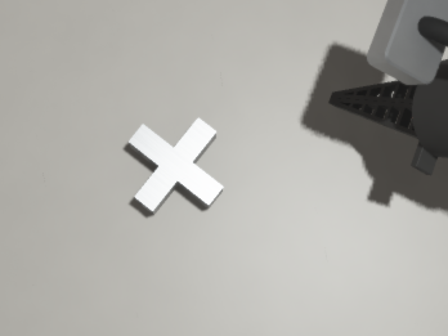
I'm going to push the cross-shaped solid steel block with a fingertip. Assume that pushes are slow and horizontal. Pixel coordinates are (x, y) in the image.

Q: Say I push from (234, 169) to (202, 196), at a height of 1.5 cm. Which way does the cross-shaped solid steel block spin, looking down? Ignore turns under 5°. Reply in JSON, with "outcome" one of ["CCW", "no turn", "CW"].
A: {"outcome": "CW"}
